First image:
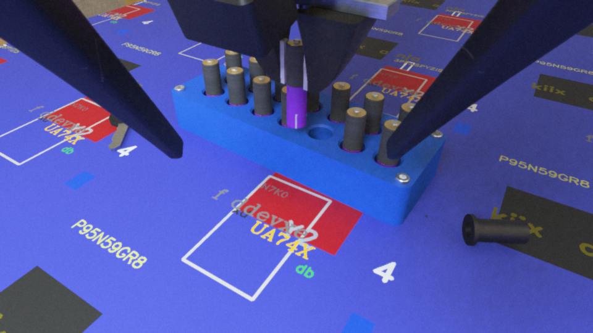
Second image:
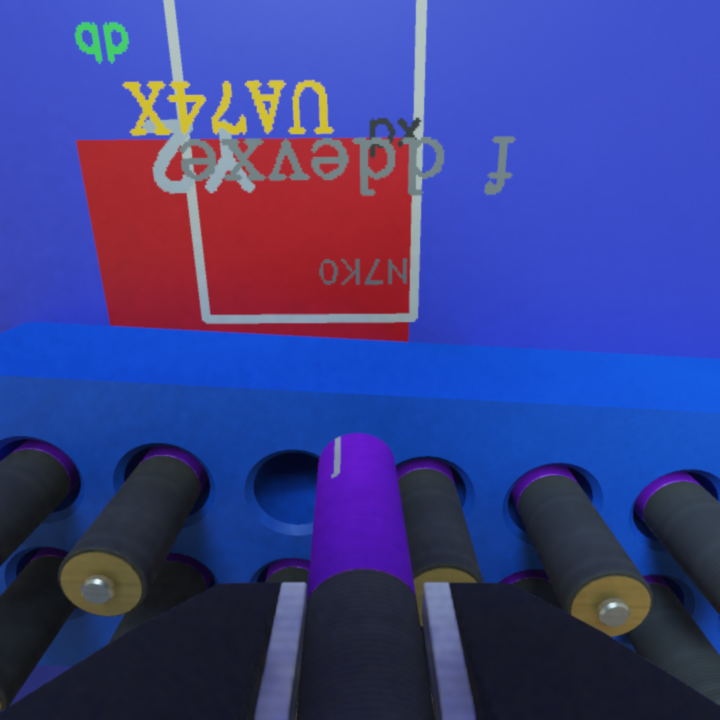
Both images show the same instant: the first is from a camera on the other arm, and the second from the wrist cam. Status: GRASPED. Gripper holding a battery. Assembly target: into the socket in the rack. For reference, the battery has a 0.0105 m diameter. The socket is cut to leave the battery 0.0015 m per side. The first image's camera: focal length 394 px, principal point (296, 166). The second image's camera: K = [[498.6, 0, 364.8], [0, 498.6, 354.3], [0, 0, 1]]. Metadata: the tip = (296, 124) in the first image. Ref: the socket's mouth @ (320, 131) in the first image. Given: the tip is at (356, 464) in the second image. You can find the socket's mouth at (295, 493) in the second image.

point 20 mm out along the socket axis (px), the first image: (322, 99)
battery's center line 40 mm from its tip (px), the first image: (297, 50)
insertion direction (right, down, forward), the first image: [-0.01, 0.78, 0.62]
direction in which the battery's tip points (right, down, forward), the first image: [-0.01, 0.82, 0.57]
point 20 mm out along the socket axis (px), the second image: (272, 594)
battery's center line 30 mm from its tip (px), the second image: (364, 679)
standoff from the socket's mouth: 7 mm
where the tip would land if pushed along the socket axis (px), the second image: (357, 440)
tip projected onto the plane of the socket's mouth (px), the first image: (296, 134)

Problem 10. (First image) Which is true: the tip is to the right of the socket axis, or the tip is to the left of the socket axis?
left

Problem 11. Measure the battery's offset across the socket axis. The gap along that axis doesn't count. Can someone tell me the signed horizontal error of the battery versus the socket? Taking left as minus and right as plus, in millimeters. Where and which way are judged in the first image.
-13 mm

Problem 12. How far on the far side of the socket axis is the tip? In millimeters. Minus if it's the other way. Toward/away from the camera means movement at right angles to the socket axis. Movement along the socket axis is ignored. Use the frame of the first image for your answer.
-3

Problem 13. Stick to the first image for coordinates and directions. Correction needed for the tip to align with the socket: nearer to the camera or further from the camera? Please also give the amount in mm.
further, 3 mm

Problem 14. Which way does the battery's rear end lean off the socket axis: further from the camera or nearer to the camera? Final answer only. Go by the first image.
further

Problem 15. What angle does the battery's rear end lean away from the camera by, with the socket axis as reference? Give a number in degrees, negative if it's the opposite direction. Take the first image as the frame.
4

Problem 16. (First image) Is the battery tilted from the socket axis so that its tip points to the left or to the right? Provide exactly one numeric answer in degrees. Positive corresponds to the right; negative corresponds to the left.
0

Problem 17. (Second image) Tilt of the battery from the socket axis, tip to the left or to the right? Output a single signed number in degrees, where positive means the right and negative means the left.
-2
